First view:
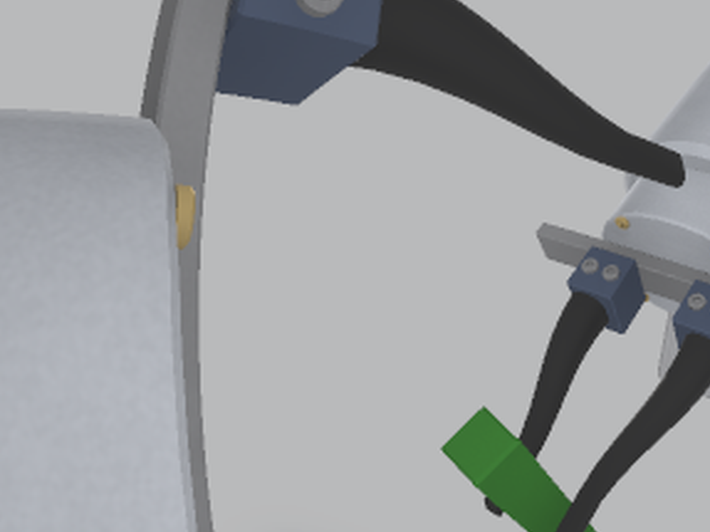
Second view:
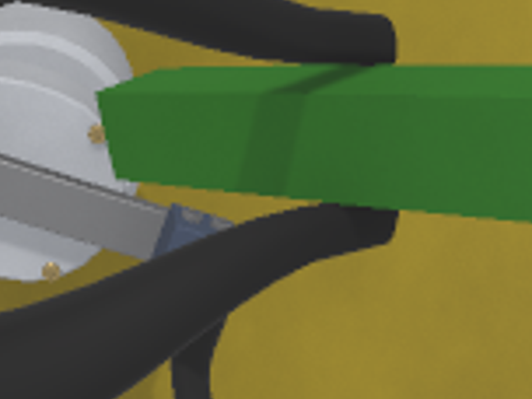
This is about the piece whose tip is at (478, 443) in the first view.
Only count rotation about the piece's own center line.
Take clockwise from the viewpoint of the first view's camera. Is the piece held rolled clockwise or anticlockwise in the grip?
clockwise
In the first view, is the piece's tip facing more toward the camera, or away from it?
toward
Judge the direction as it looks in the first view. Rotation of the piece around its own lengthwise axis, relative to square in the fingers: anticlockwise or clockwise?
clockwise
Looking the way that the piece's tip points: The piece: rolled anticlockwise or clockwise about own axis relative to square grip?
anticlockwise
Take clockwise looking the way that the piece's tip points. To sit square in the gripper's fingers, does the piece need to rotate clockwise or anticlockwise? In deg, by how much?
15.3° clockwise
